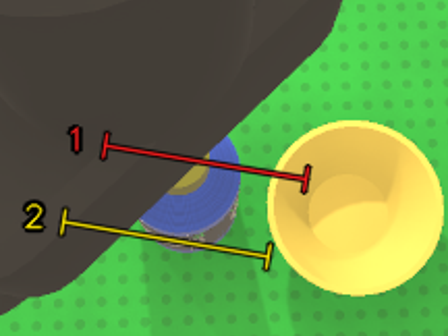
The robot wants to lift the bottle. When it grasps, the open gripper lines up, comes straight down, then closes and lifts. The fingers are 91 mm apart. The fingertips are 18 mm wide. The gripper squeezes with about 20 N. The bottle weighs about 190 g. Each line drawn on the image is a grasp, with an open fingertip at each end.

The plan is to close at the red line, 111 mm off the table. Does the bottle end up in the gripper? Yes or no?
Yes
